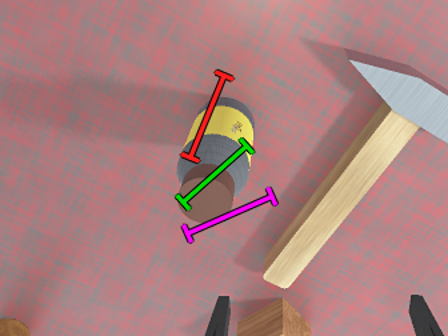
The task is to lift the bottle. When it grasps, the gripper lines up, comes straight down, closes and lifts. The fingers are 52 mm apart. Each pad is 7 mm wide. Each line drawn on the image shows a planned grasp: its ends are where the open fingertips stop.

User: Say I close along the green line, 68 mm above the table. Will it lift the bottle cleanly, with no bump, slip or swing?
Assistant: Yes.
